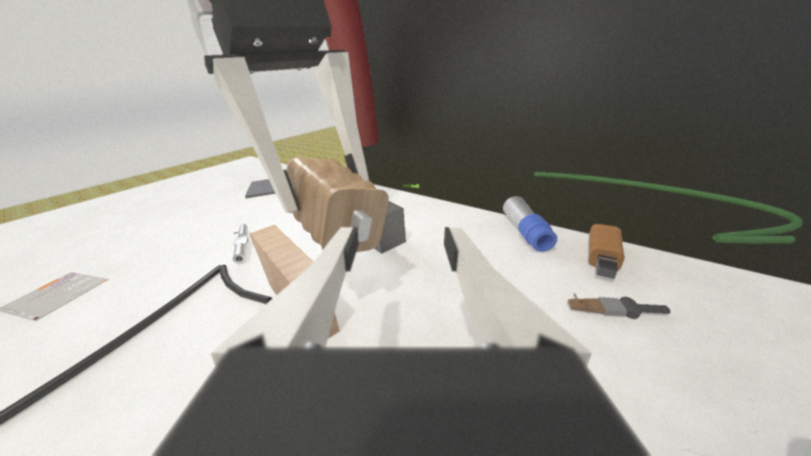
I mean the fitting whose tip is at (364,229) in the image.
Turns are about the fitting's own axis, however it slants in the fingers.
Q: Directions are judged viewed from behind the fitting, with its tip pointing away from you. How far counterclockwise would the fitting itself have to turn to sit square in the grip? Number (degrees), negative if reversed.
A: -17
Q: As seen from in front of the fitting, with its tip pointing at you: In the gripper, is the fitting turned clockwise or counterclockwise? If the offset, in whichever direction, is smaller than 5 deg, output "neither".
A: Clockwise
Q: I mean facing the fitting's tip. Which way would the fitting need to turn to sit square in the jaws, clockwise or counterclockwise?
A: Counterclockwise
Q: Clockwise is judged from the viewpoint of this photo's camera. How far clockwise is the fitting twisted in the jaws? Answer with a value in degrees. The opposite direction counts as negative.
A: 17
